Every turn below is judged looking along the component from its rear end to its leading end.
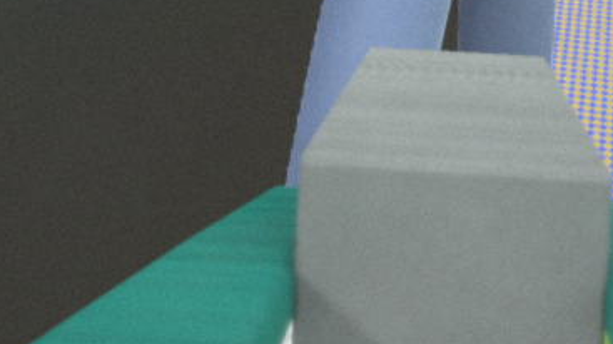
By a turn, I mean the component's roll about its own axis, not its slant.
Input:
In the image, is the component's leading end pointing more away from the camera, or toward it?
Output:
away

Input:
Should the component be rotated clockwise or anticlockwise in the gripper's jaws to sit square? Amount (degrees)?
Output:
1 deg anticlockwise

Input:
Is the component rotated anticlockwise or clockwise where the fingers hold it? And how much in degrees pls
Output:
1 deg clockwise
